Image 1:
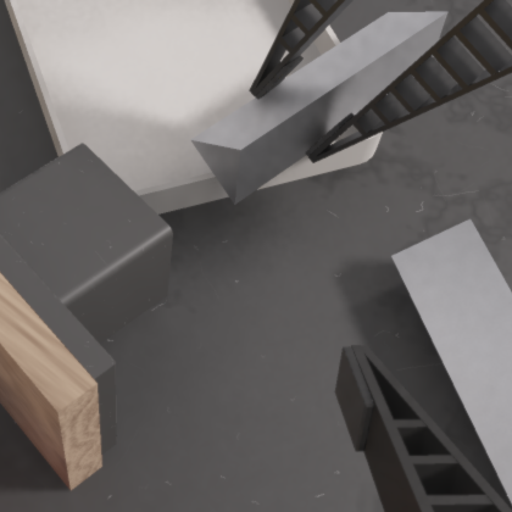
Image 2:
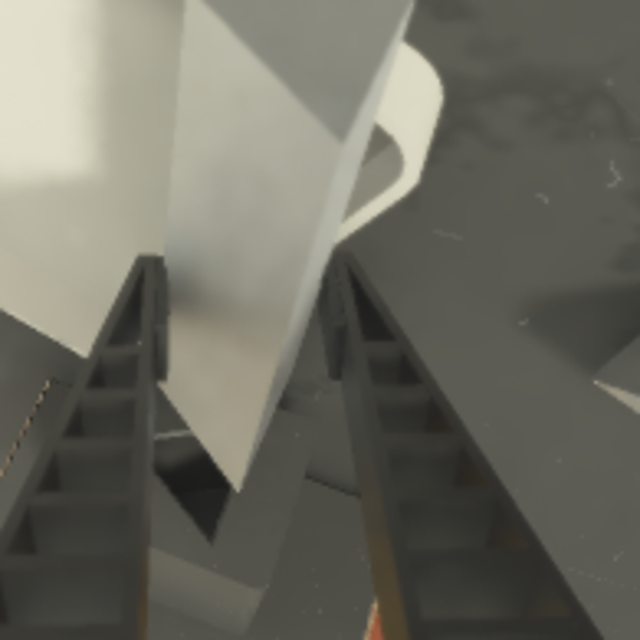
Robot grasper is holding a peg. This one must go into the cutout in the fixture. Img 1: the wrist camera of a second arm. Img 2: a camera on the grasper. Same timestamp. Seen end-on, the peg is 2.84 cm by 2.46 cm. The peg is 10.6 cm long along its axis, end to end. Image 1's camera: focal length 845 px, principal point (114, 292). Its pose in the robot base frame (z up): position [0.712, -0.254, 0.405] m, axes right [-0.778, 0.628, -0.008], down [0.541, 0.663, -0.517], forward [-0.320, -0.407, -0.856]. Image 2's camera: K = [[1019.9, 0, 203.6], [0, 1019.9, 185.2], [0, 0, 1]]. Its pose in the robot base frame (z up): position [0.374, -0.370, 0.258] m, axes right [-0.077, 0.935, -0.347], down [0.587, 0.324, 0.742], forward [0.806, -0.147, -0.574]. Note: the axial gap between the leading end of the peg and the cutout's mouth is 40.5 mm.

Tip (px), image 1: (221, 165)
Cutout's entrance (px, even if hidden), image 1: (124, 221)
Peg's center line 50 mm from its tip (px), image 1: (320, 98)
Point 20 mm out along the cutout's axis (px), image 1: (169, 192)
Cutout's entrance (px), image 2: (198, 467)
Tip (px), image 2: (228, 411)
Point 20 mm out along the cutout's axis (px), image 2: (205, 433)
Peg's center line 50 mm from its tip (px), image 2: (258, 283)
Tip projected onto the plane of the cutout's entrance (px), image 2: (211, 483)
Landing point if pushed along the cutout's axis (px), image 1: (132, 224)
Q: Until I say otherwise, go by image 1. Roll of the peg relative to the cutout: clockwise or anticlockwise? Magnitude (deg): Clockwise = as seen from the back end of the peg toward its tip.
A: Clockwise, 4°
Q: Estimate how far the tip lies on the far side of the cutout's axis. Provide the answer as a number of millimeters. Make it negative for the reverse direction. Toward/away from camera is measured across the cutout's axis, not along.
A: -4
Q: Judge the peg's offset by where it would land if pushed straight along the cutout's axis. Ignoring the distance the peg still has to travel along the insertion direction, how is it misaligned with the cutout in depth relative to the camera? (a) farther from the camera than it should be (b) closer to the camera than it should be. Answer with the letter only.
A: b
